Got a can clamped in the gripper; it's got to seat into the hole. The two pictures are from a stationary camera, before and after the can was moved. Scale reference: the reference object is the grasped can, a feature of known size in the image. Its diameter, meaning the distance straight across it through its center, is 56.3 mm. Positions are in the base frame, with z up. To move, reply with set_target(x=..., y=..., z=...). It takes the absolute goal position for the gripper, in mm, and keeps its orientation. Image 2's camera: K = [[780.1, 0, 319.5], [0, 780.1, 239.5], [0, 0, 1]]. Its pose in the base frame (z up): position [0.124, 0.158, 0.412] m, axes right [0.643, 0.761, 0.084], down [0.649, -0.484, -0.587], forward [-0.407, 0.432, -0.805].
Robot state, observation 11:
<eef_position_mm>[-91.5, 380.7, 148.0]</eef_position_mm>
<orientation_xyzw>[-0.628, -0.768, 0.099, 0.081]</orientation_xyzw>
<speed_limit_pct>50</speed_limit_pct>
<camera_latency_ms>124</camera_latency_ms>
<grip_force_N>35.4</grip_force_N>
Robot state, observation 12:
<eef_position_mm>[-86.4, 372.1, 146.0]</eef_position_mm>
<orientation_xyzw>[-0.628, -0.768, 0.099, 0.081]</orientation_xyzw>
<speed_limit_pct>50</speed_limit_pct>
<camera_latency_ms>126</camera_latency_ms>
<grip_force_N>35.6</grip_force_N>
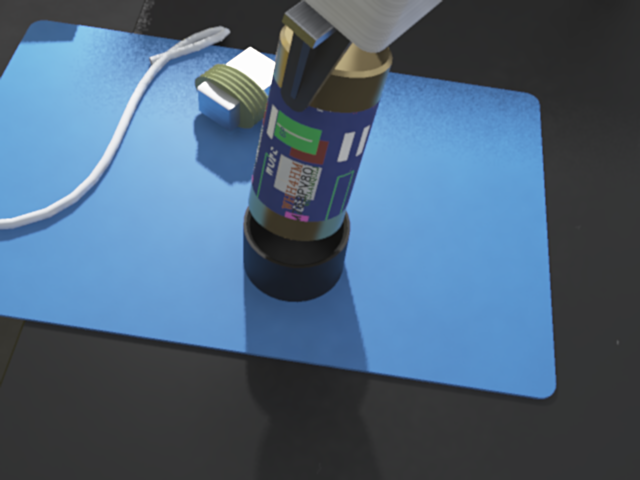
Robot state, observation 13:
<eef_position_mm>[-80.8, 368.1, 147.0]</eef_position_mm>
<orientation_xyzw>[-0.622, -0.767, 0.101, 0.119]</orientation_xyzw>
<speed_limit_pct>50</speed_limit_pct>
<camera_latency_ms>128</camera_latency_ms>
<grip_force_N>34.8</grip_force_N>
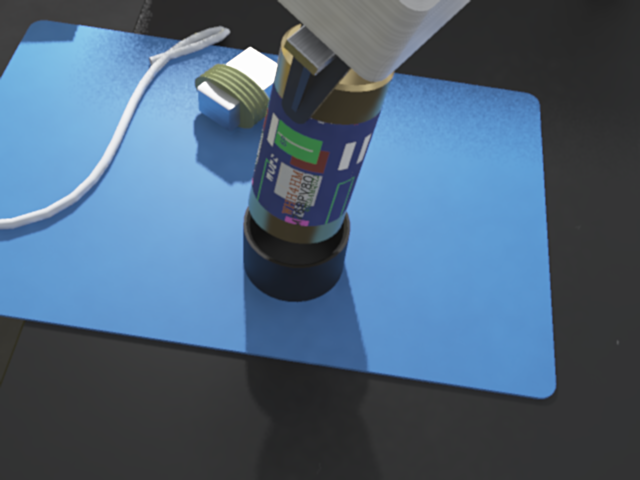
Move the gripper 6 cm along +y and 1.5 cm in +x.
set_target(x=-65.8, y=428.1, z=147.0)

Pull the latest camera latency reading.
128 ms

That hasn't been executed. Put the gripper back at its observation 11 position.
set_target(x=-91.5, y=380.7, z=148.0)
